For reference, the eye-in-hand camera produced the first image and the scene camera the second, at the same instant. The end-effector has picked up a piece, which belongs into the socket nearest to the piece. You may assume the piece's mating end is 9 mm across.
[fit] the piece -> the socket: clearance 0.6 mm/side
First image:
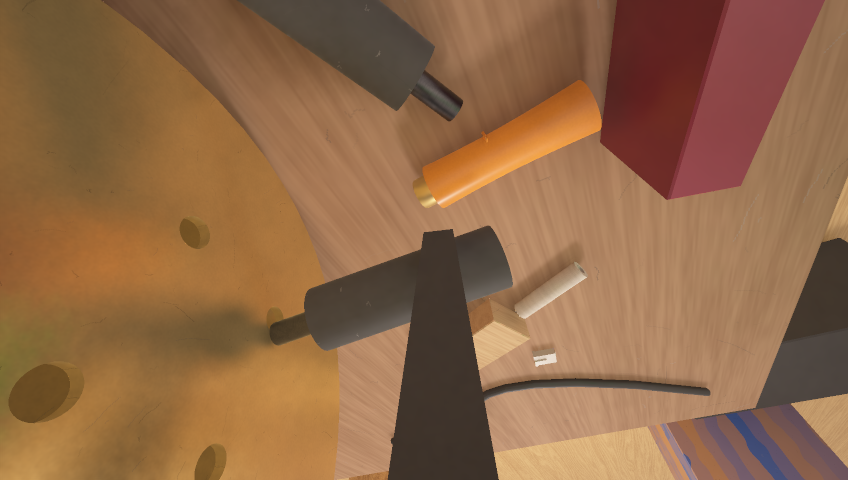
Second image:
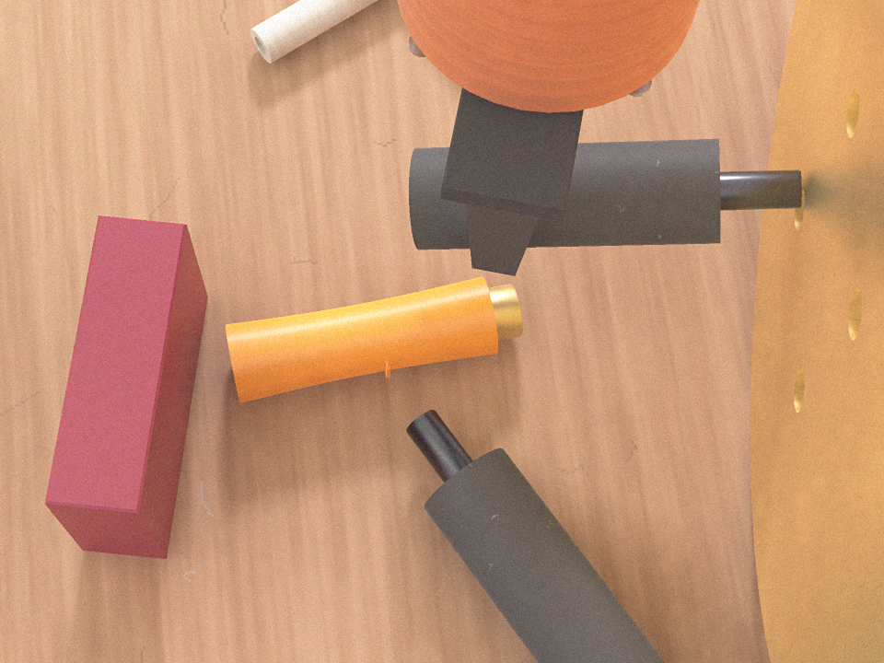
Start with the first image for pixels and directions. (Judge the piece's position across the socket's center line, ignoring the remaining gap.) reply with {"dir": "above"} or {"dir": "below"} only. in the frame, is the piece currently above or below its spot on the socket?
{"dir": "below"}
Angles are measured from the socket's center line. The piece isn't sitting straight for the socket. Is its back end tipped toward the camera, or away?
Away
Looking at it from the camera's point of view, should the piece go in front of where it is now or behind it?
behind
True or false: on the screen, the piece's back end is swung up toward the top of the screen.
True
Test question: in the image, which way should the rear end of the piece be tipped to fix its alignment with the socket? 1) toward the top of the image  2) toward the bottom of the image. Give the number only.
2
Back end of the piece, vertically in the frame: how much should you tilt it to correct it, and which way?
9°, down
